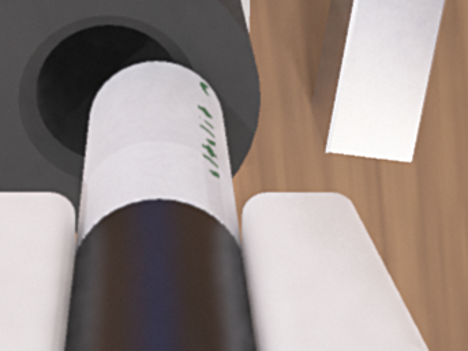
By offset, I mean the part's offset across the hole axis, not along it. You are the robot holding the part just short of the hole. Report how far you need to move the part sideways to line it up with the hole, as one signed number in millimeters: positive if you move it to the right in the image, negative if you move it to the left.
-5 mm

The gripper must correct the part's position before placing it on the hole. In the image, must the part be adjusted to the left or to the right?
To the left

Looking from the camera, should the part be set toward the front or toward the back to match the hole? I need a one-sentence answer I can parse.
It should be set toward the front.

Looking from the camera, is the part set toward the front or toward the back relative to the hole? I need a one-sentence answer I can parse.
It is set toward the back.

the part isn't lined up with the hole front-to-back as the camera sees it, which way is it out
back, away from the camera
